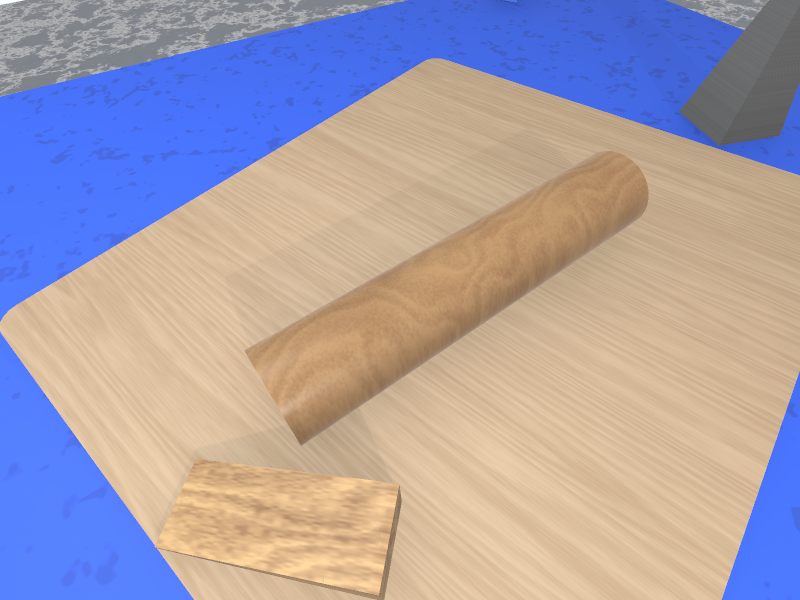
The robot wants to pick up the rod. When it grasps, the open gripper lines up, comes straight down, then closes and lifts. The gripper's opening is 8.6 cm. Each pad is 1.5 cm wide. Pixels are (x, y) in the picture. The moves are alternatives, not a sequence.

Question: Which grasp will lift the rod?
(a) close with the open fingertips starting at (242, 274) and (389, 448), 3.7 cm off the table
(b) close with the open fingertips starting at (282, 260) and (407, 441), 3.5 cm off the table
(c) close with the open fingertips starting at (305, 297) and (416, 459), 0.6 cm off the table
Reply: (c)

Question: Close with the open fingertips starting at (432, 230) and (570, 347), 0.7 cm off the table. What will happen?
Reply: It's held firmly, and lifts cleanly.

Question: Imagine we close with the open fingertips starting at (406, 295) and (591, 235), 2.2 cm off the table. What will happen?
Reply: A finger hits the rod on the way in.
